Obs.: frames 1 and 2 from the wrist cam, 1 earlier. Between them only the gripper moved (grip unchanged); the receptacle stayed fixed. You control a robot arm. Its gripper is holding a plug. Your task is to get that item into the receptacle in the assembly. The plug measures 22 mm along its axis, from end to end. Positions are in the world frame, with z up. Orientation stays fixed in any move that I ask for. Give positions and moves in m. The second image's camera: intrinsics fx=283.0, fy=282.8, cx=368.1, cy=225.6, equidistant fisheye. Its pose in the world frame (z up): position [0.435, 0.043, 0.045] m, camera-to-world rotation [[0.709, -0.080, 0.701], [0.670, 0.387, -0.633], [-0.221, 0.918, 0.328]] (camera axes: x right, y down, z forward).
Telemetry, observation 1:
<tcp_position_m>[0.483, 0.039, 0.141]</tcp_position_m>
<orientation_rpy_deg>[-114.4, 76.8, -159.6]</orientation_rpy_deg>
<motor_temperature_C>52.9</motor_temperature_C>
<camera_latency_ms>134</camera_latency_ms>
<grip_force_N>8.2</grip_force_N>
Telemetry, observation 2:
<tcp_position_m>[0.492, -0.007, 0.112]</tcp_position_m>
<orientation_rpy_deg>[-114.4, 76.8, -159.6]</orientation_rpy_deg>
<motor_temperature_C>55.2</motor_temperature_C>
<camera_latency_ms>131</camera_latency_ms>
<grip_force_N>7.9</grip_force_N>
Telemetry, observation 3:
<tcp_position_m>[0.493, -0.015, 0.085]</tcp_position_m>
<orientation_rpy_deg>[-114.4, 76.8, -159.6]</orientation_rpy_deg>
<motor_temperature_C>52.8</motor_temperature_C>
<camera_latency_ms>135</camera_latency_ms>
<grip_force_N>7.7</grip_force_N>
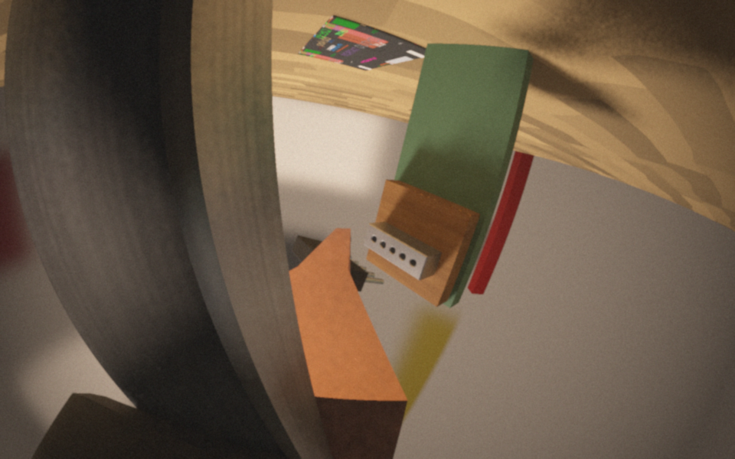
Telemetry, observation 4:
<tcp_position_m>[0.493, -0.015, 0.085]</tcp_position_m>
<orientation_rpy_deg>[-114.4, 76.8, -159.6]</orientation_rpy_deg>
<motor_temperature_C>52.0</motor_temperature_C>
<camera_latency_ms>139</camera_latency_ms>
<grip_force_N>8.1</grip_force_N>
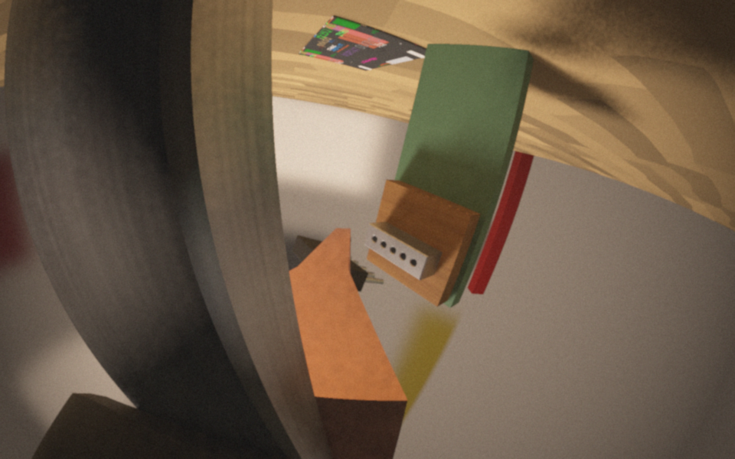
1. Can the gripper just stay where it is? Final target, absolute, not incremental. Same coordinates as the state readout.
[0.493, -0.015, 0.085]

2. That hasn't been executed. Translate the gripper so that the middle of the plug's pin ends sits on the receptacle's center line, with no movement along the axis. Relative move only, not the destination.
[0.000, -0.001, -0.004]
